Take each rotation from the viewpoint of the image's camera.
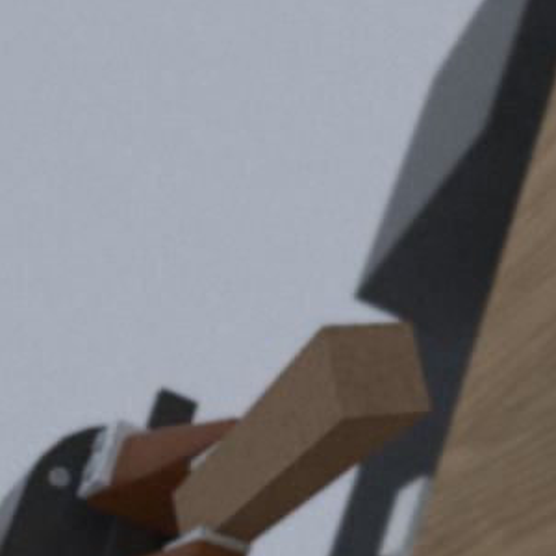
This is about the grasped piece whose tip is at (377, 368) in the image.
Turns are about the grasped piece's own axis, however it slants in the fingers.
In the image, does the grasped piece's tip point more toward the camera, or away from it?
Toward
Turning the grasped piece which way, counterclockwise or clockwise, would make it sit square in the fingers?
Clockwise
